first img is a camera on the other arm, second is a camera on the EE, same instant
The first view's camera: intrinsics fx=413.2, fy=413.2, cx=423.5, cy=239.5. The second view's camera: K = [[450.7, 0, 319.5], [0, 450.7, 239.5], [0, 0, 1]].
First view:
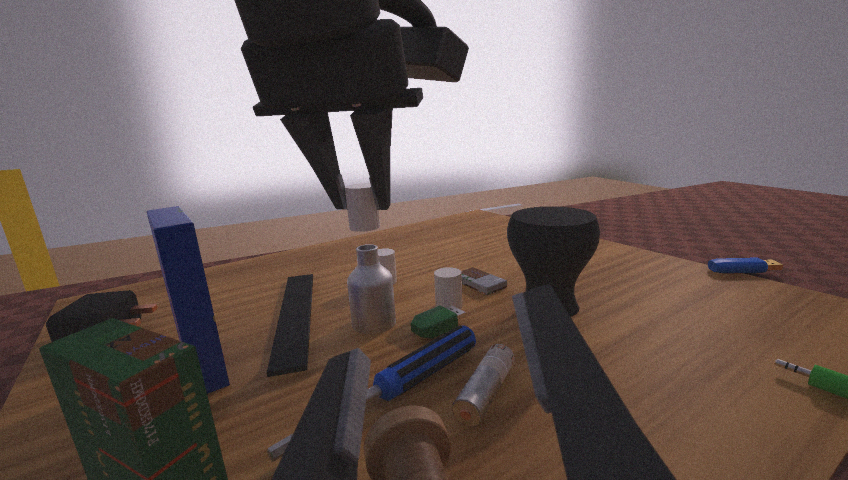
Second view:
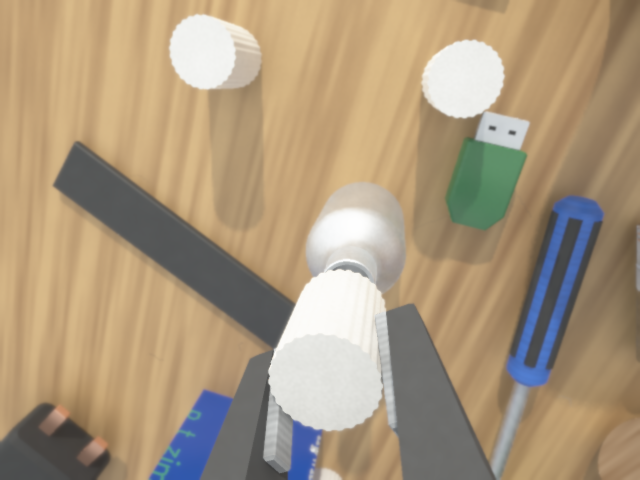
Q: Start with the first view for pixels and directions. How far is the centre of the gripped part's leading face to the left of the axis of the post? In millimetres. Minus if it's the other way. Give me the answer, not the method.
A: 0
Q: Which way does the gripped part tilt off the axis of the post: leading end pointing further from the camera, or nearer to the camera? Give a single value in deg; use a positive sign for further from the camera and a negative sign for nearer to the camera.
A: 0
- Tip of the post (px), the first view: (366, 247)
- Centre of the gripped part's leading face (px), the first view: (364, 227)
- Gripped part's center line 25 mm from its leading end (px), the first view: (361, 188)
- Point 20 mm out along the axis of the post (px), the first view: (363, 217)
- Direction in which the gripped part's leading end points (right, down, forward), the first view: [0.05, 0.96, 0.29]
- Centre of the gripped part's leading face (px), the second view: (341, 309)
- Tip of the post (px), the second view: (348, 285)
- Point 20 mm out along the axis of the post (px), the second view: (339, 325)
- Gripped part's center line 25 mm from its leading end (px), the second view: (325, 378)
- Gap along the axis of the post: 13 mm
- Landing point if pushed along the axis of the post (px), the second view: (347, 284)
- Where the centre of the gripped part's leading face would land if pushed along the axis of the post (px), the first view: (366, 247)
